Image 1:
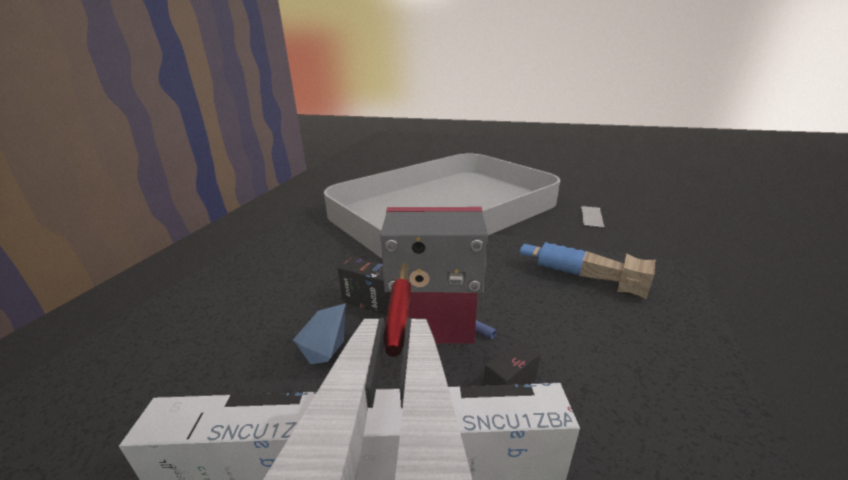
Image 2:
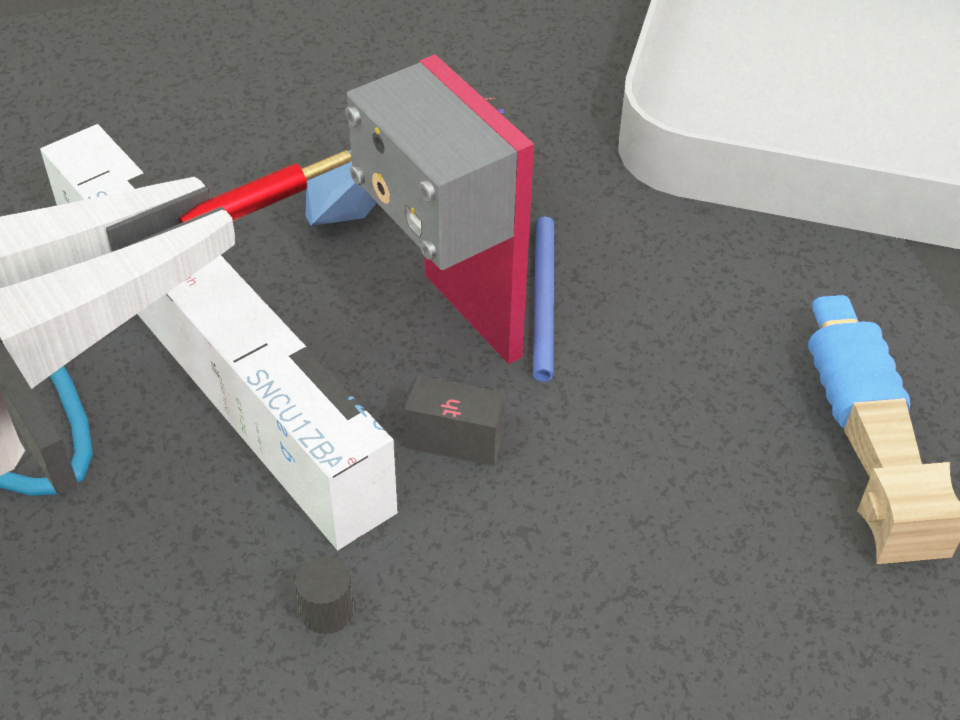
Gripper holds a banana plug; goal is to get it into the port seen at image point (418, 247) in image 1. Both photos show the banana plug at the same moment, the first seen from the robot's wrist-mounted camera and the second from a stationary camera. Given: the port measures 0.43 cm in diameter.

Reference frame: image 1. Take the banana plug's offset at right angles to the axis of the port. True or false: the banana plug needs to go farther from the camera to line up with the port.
False
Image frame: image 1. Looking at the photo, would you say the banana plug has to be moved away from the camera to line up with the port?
No
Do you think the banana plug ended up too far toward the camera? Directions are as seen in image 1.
No
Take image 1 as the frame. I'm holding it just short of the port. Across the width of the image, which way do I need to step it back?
To the right.
